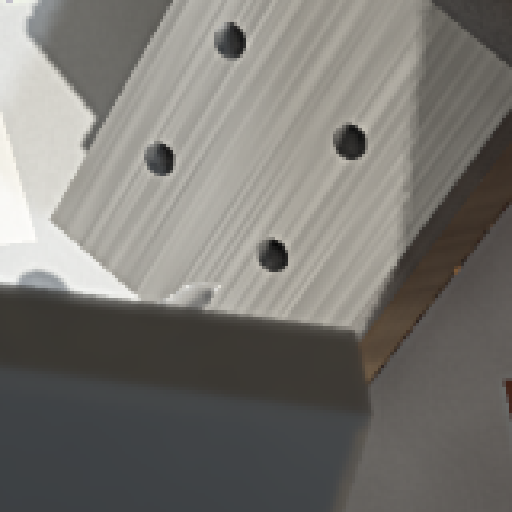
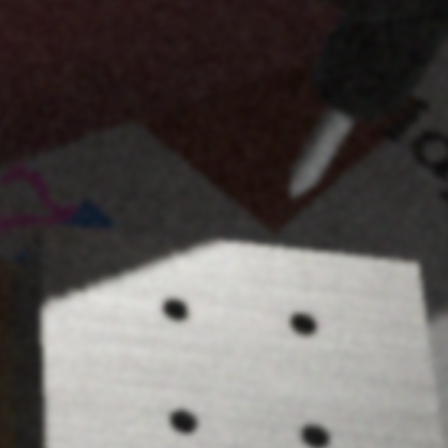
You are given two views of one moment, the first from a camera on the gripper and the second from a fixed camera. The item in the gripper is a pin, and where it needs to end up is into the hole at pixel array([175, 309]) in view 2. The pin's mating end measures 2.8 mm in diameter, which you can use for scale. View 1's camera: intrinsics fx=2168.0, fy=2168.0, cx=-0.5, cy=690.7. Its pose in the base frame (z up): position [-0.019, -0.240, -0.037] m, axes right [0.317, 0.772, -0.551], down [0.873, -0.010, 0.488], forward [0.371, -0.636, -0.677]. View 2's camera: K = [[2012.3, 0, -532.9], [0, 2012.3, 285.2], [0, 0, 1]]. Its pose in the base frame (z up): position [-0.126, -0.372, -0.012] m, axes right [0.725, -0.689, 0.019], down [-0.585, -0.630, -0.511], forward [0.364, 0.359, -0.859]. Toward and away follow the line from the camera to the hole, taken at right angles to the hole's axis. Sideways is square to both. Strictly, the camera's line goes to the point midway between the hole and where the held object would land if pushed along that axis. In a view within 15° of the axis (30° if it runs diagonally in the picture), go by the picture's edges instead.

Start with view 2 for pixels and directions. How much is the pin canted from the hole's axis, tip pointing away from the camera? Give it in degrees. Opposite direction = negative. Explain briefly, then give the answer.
Tip at (292, 195)
30 mm back along its center line: (391, 28)
If it were straight, that would be at (406, 26)
The difference has a component of 8.8 px toward the camera
At about 7.66 px/mm, that's 8.8 / 7.66 = 1.1 mm
Its rear end leans asin(1.1 / 30) = 2° that way, so its tip points away from the camera
=> 2
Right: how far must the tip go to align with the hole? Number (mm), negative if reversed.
-3.8
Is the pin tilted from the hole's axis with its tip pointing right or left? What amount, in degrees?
Right, 2 degrees
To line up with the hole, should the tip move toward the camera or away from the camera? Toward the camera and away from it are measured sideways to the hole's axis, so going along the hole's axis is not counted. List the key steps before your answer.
View 2: tip at (292, 195), hole at (175, 309)
View 1: tip at (217, 283), hole at (349, 141)
Let g be the gap along the axis, d the offset away from view 2's camera, and s the offset to the right in view 2
s ≈ 3.8 mm
In view 2 it looks 17.2 mm out along the axis: 0.59 g + 0.81 d - 0.01 s = 17.2
In view 1 it looks 3.4 mm across the axis (down is positive): 0.98 d - 0.21 s = 3.4
Solving: g = 23.3 mm, d = 4.3 mm
=> Toward
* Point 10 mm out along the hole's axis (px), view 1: (301, 176)
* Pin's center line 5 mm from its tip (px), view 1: (191, 301)
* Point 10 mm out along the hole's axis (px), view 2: (203, 266)
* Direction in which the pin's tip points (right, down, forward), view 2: [0.03, 0.50, 0.86]
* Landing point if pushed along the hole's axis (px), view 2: (220, 302)
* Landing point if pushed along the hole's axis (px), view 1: (335, 195)
